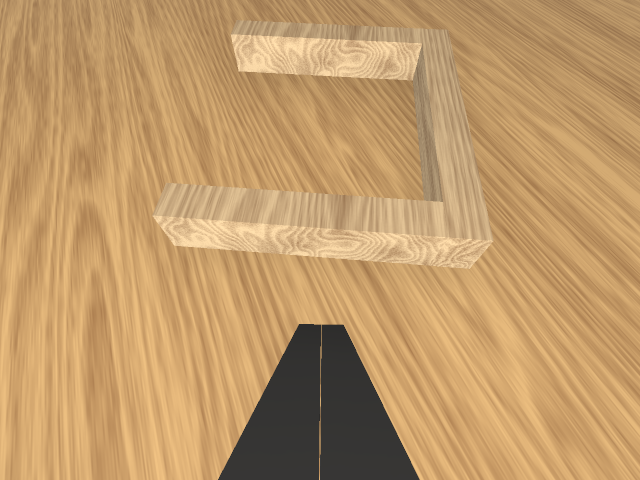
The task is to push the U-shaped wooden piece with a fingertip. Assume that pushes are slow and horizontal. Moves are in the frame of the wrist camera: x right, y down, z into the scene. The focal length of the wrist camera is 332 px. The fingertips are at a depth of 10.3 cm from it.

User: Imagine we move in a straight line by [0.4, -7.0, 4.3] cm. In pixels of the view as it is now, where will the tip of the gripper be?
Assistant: [328, 150]

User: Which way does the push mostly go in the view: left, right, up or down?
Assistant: up

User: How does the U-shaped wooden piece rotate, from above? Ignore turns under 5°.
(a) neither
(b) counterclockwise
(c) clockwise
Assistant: c

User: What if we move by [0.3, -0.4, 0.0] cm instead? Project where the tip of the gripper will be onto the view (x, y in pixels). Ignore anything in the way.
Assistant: [330, 323]
